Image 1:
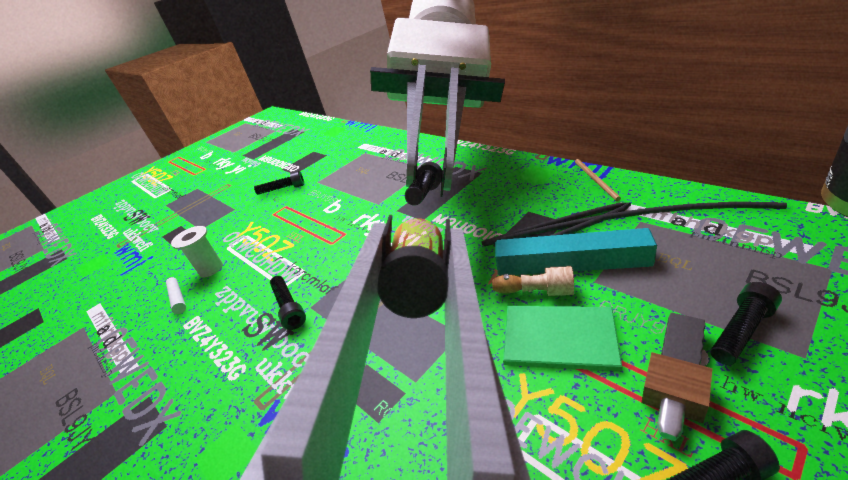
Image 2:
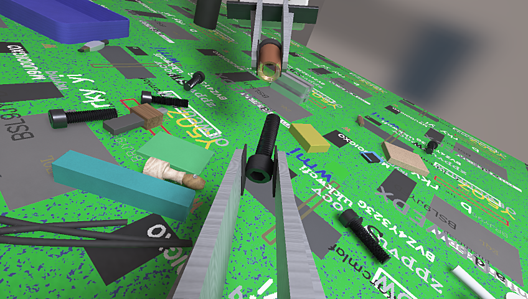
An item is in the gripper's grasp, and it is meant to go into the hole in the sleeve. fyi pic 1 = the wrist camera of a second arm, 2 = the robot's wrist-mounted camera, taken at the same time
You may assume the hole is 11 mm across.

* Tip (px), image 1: [413, 196]
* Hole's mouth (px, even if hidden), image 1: [417, 241]
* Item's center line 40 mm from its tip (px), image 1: [428, 177]
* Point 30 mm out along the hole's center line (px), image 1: [421, 214]
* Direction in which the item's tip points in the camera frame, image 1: [-0.19, 0.37, -0.91]
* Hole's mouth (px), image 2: [268, 72]
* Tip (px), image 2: [273, 118]
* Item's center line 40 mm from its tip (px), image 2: [260, 165]
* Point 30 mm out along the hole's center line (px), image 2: [267, 95]
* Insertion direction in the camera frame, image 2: [0.04, -0.75, 0.66]
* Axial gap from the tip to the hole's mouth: 55 mm
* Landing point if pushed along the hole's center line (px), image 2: [274, 72]
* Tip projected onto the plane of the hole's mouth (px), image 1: [405, 240]
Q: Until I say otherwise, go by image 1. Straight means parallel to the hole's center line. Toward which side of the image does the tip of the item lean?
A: Left
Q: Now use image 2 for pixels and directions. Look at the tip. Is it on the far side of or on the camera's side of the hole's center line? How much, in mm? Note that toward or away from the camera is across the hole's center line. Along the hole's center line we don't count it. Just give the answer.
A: 0 mm
